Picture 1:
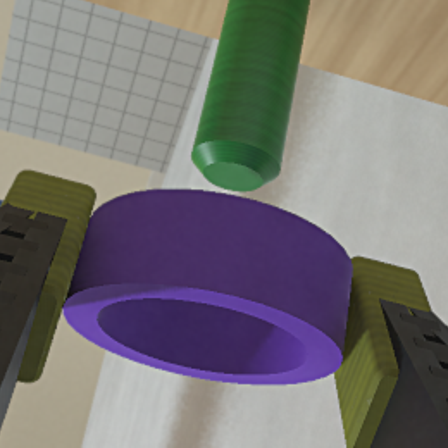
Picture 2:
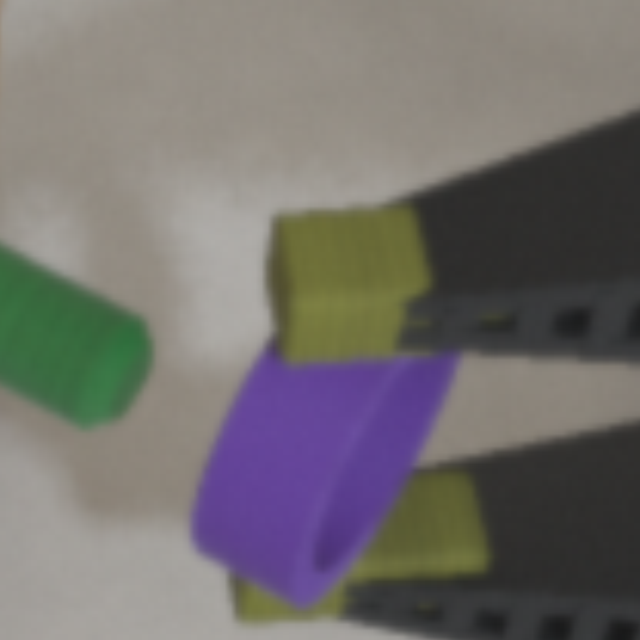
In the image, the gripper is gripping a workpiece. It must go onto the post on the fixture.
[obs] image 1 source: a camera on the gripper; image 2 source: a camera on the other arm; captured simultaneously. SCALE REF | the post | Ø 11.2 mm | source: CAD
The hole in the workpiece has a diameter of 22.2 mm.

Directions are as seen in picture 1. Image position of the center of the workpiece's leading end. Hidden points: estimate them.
(220, 250)
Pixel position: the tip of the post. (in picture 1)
(232, 177)
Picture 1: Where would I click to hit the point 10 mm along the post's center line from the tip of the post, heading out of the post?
(216, 254)
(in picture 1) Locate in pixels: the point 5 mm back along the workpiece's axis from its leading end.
(211, 294)
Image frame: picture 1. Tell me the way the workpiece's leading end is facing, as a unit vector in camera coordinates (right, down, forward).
[0.14, -0.80, 0.59]
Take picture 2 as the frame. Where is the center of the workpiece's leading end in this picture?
(278, 403)
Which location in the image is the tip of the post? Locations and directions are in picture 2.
(132, 383)
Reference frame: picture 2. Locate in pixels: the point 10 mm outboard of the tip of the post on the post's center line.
(232, 436)
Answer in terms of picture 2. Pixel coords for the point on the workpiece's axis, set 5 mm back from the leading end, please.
(329, 429)
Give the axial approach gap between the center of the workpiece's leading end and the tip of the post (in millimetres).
11.5 mm
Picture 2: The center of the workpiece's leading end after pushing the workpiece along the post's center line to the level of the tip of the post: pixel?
(163, 343)
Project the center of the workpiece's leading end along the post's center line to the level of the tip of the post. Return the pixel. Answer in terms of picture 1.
(239, 158)
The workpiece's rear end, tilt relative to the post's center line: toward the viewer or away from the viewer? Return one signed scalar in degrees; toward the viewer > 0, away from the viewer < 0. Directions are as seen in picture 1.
0
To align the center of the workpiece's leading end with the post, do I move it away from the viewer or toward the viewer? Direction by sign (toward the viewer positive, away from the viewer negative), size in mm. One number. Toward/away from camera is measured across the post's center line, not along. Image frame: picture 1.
-5.0
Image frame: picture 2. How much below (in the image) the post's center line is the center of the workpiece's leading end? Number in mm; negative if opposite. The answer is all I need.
-4.3
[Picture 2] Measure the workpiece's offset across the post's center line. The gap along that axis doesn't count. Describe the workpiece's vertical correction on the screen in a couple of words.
Move it down
